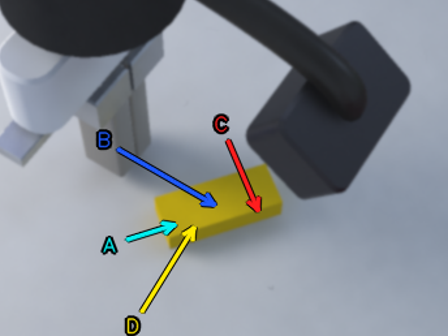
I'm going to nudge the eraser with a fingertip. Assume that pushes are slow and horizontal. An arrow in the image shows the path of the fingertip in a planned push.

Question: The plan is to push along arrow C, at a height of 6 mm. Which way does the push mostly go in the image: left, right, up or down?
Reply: down

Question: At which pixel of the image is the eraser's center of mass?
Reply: (218, 205)

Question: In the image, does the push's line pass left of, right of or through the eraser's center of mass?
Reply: Right of it

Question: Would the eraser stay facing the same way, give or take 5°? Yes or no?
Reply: No
